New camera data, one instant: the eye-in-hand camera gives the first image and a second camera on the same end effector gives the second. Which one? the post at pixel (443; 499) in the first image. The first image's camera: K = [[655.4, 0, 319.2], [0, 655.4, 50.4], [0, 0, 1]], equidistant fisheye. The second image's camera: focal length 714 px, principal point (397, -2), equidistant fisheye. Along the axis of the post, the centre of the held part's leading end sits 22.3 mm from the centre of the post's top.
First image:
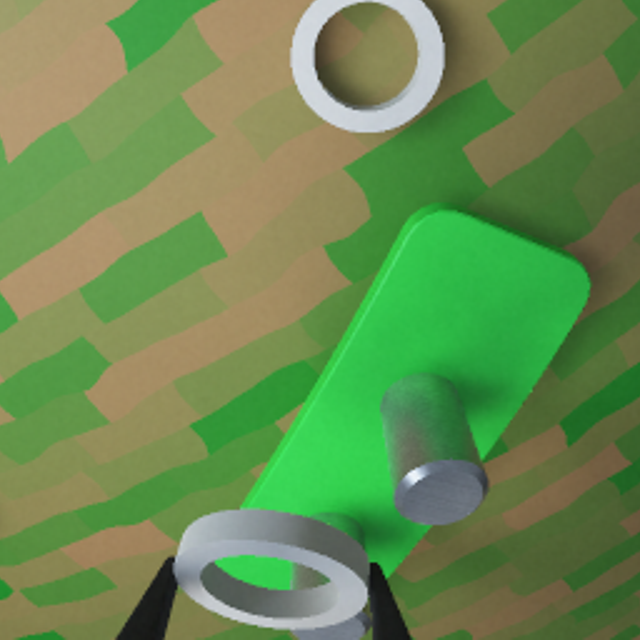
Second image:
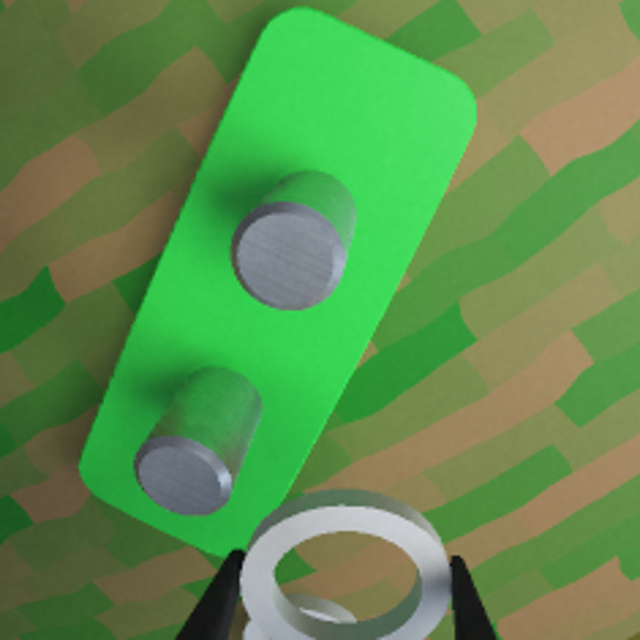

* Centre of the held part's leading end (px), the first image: (274, 559)
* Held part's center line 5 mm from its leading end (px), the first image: (271, 578)
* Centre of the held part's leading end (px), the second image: (345, 570)
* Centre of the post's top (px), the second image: (179, 481)
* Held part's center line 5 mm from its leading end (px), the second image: (346, 582)
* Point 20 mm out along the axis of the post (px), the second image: (153, 530)
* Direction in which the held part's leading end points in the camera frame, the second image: [-0.09, 0.24, 0.97]
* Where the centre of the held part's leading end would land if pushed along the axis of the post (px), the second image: (352, 508)
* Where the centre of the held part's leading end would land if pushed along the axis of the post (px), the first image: (279, 493)

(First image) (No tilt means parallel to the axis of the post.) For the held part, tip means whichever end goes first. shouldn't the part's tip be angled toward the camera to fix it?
no

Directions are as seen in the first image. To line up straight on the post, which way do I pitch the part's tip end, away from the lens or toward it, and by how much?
Away from the lens, 9°

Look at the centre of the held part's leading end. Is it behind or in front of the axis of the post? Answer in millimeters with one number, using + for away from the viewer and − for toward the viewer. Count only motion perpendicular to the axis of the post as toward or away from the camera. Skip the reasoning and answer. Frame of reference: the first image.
-7.4

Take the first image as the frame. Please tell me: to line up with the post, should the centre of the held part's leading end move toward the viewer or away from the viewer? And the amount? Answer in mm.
Away, 7.4 mm

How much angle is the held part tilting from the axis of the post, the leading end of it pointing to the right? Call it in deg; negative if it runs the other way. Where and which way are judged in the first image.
6

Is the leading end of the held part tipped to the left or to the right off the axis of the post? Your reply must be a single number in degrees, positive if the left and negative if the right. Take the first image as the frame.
-6

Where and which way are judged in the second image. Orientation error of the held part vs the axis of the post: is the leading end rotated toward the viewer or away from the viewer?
Away

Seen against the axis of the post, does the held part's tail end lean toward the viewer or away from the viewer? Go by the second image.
Toward
